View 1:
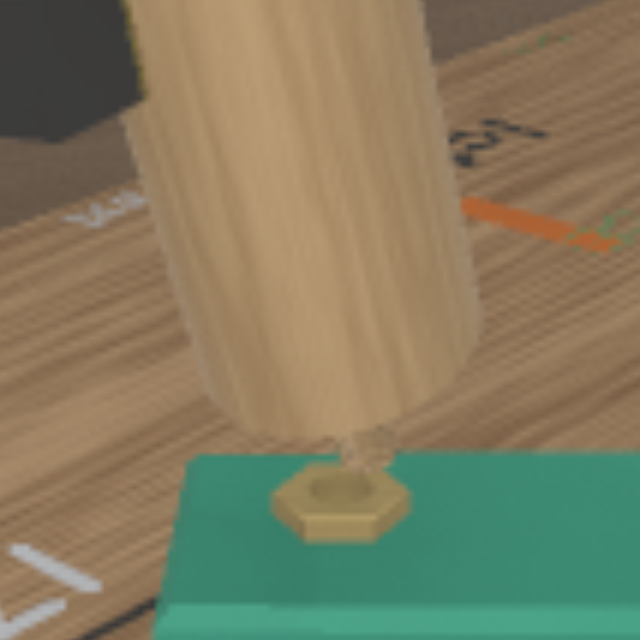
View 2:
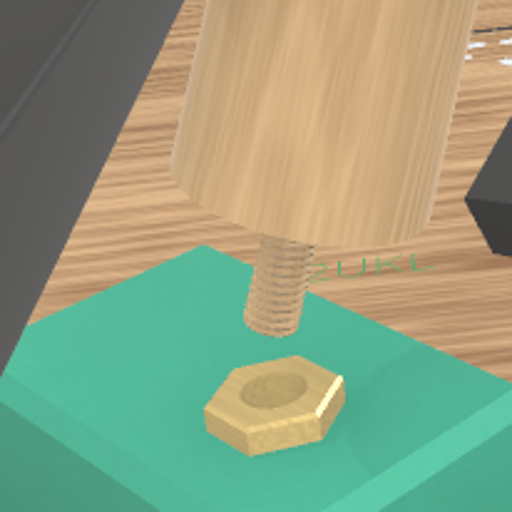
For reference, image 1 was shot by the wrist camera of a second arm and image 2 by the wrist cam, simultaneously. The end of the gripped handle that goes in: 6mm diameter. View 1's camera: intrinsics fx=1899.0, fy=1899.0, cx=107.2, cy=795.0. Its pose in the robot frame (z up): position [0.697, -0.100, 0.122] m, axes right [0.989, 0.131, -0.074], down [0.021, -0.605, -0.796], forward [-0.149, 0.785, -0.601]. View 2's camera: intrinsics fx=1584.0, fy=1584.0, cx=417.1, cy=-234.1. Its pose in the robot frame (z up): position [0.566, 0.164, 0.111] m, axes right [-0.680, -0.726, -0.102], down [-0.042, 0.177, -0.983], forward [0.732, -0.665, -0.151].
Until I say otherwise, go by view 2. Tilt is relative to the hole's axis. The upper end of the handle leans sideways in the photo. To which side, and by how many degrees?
Right, 19°
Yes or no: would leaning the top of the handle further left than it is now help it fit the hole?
yes
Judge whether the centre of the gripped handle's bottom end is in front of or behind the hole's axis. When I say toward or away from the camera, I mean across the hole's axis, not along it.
Behind
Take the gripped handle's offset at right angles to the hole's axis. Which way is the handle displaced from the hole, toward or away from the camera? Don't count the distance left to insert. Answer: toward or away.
away
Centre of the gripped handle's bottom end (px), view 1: (368, 455)
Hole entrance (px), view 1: (340, 488)
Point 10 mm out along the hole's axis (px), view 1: (340, 401)
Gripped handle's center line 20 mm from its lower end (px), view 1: (329, 299)
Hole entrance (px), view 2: (273, 389)
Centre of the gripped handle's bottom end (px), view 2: (270, 323)
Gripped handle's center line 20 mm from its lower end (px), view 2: (311, 141)
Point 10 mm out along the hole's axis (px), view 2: (262, 297)
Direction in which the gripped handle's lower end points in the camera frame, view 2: [-0.22, 0.97, 0.11]
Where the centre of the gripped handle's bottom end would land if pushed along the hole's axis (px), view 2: (275, 369)
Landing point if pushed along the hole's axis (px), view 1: (368, 500)
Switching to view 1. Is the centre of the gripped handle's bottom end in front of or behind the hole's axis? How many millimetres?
In front, 2.6 mm
